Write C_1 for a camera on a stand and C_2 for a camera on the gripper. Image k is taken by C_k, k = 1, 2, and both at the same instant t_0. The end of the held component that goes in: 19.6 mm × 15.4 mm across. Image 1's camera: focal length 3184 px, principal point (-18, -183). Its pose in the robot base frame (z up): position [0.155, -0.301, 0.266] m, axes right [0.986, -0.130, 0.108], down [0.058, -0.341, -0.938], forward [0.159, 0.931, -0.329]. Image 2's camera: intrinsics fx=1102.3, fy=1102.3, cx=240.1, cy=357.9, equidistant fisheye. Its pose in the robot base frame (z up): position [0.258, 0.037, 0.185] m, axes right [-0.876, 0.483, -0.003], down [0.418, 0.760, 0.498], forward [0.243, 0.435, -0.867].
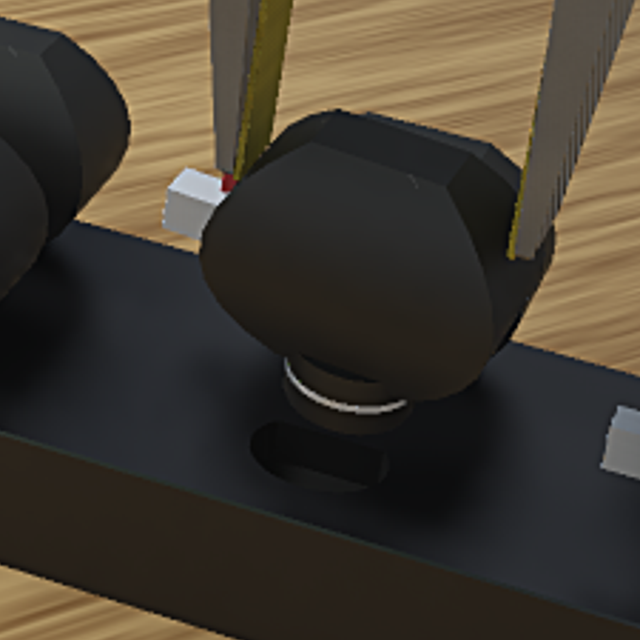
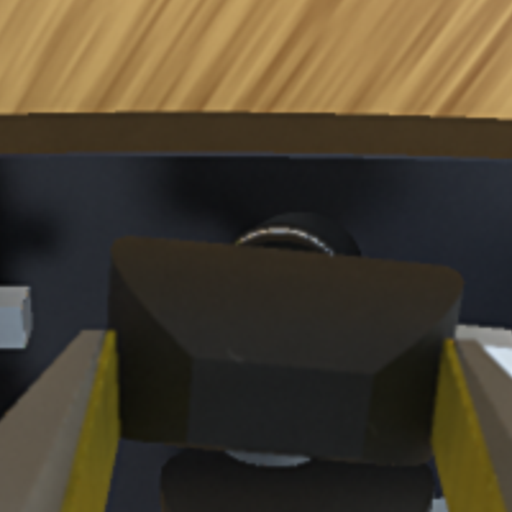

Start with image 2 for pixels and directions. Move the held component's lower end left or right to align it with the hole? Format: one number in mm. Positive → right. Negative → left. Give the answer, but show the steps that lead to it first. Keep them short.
Leading end at (278, 283), hole at (298, 272)
Gap along the axis ≈ 13.4 mm
Pushed straight in, it lands at (276, 247)
Its miss has a component of 20.2 px left
Scale that way ≈ 6.16 px/mm
Offset = 20.2 / 6.16 = 3.3 mm
Answer: +3.3
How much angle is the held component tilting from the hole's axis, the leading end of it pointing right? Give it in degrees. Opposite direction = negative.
+1
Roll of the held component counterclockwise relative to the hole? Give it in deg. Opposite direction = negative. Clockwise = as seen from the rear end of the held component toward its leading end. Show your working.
Across its leading end, its midline runs from (217, 277) to (339, 289)
Matched to the hole, that would run from (217, 282) to (340, 284)
So it's rolled about 4° clockwise
Answer: -4
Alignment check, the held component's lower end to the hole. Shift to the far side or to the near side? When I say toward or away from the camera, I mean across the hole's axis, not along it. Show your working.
Image 2: leading end at (278, 283), hole at (298, 272)
Image 1: leading end at (347, 396), hole at (319, 454)
Let g be the gap along the axis, d the offset away from image 2's camera, and s the offset to the right in image 2
s ≈ -3.3 mm
In image 2 it looks 1.3 mm out along the axis: 0.43 g + 0.9 d + 0.02 s = 1.3
In image 1 it looks 9.1 mm out along the axis: 0.87 g + 0.49 d + 0.05 s = 9.1
Solving: g = 13.4 mm, d = -4.9 mm
Answer: Far side
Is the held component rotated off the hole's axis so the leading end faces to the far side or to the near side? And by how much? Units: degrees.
Far side, 7 degrees
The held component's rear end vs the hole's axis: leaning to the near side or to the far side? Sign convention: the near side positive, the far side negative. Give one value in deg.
+7
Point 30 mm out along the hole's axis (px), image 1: (348, 277)
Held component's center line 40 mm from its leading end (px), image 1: (387, 167)
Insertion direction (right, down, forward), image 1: [-0.11, 0.94, 0.33]
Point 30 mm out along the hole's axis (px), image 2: (308, 364)
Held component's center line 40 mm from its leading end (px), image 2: (278, 396)
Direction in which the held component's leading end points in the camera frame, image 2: [0.03, -0.40, 0.92]
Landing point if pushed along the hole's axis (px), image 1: (334, 474)
